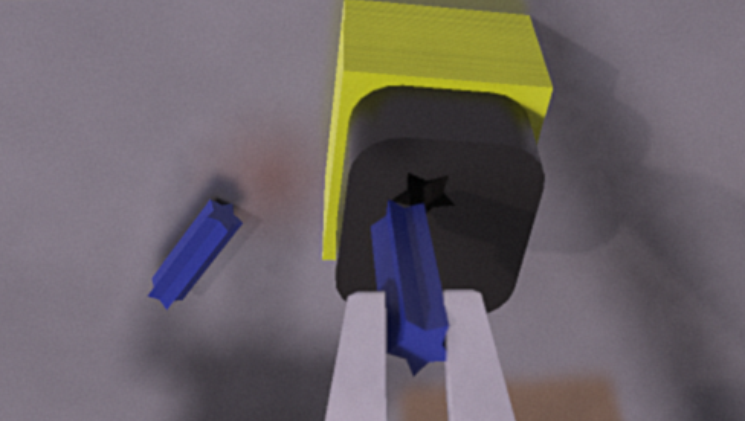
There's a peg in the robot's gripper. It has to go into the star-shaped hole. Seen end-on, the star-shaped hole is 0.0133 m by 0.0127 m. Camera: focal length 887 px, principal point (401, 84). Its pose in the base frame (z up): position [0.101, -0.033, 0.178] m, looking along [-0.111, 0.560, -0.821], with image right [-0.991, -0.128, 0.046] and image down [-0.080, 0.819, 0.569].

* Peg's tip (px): (400, 222)
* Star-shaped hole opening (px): (424, 195)
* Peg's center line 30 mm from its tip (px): (417, 326)
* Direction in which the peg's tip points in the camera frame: [-0.09, -0.39, 0.92]
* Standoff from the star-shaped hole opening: 0.011 m
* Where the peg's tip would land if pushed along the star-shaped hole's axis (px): (398, 183)
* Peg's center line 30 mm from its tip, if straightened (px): (409, 355)
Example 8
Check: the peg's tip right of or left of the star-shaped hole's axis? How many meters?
Left, 0.005 m
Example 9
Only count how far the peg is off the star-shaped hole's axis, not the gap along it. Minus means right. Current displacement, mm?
5 mm
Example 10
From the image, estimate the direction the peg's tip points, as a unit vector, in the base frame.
[0.02, 0.20, -0.98]
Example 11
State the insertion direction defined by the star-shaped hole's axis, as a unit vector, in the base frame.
[0.00, 0.00, -1.00]
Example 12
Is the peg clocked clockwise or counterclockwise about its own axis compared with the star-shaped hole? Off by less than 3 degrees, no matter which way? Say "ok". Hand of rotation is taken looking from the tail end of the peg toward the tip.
Clockwise
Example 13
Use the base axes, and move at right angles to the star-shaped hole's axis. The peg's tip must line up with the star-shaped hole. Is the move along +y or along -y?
+y
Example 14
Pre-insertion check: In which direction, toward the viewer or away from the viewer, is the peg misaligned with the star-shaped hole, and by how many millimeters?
Toward the viewer, 4 mm
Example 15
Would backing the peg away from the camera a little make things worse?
No
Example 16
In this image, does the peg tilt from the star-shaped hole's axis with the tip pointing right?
No
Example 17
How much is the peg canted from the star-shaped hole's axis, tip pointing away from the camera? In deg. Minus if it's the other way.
11
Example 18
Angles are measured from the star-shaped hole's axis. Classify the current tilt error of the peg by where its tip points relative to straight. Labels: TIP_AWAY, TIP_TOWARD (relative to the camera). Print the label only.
TIP_AWAY
